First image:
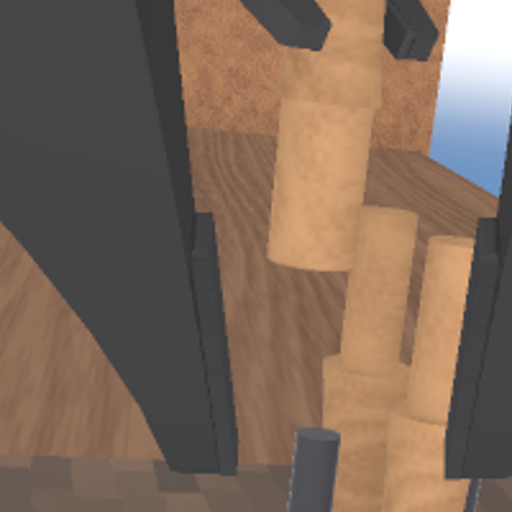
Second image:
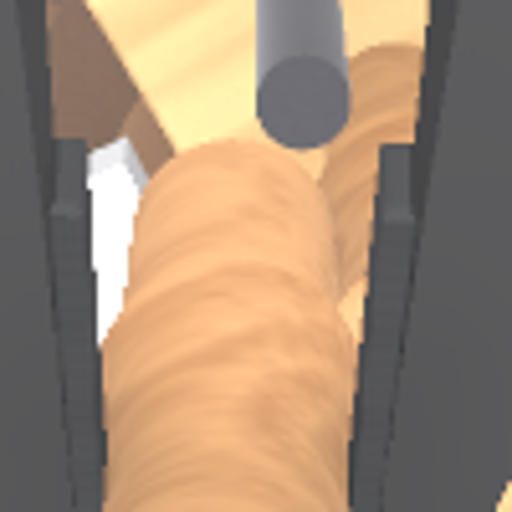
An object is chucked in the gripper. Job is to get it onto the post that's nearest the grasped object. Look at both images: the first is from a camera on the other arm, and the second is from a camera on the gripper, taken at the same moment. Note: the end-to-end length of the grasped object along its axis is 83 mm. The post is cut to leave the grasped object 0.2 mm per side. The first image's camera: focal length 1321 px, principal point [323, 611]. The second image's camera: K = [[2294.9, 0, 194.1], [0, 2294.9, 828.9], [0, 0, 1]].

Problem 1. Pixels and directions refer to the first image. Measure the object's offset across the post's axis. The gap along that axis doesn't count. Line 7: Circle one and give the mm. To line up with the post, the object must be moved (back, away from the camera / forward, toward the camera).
Back, away from the camera, 3 mm

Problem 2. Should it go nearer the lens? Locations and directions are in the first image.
No

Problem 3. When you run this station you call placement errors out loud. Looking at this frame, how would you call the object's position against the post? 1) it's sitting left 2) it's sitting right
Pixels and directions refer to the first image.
1
